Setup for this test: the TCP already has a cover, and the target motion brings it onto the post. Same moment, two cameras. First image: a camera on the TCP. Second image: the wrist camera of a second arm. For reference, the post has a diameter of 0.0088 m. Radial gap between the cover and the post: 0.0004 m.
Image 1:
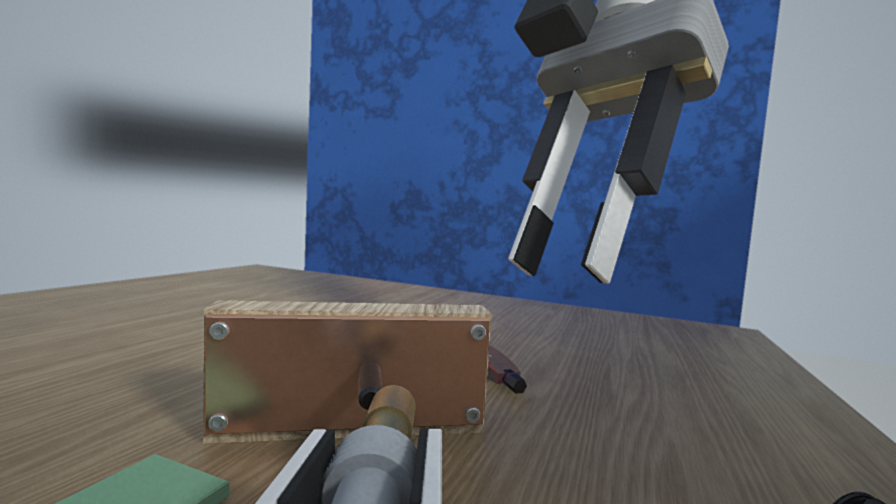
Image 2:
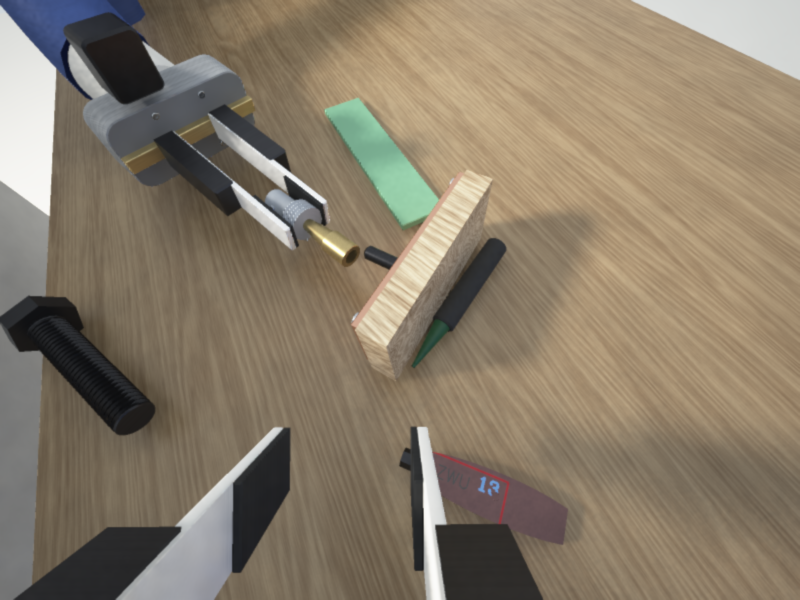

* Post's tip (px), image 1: (370, 400)
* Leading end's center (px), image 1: (393, 406)
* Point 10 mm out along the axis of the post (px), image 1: (371, 413)
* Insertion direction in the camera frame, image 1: [-0.19, -0.10, 0.98]
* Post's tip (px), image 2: (366, 251)
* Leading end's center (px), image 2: (351, 256)
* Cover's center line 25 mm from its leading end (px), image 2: (323, 235)
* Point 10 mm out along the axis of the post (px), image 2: (353, 245)
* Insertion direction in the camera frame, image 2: [0.86, 0.41, -0.30]
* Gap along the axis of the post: 6 mm
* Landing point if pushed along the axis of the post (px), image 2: (359, 260)
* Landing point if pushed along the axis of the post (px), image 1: (392, 399)

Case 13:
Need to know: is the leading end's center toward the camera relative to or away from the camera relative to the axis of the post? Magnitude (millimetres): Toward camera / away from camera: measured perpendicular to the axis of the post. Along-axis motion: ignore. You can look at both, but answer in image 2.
4 mm toward

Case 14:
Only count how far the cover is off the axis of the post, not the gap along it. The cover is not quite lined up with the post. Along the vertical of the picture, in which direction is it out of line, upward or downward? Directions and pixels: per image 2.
Downward

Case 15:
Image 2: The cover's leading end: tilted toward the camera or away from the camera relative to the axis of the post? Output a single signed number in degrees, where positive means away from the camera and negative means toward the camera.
-3

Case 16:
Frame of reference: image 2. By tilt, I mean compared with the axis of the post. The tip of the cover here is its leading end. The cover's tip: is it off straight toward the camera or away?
Toward, by 3°.

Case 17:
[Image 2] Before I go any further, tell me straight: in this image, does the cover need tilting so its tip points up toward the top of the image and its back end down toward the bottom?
Yes

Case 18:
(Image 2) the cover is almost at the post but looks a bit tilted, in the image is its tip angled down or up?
its tip is angled down.

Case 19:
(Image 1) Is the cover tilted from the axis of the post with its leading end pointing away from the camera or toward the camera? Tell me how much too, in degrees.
3 degrees away

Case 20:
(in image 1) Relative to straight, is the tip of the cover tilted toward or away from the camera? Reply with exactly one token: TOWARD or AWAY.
AWAY
